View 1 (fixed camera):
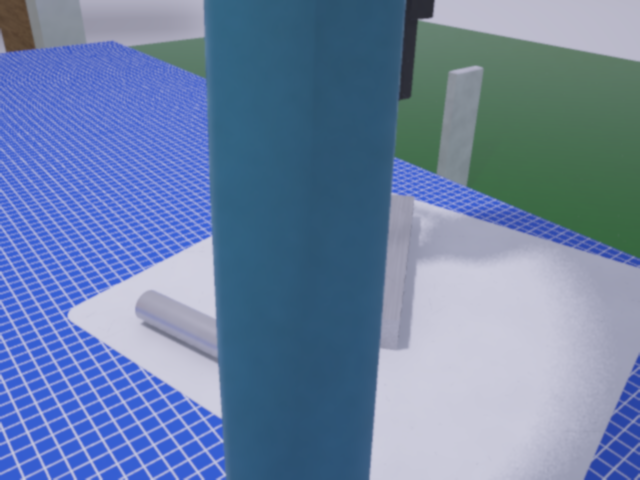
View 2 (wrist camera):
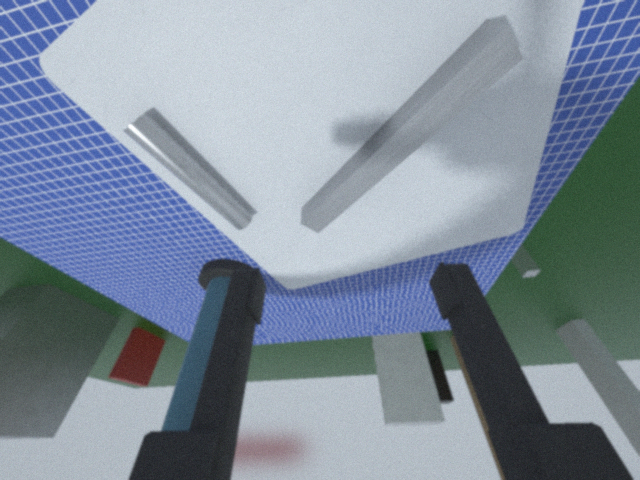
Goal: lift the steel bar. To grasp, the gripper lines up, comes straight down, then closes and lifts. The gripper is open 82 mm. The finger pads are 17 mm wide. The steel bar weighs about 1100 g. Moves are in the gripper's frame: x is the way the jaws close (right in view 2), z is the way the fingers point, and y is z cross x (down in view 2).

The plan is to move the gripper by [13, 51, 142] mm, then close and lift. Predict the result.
It swings in the fingers, since they grip too far from its center of mass.

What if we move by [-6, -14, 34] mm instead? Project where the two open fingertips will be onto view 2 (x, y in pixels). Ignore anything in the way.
[255, 208] and [409, 203]

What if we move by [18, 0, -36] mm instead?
[297, 355] and [513, 349]

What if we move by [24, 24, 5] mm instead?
[315, 290] and [459, 286]

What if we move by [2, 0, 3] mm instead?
[268, 271] and [436, 266]

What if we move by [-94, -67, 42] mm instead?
[5, 101] and [211, 92]

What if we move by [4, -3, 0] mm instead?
[269, 273] and [444, 268]

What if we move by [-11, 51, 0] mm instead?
[262, 320] and [390, 316]

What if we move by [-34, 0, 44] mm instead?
[217, 217] and [352, 212]
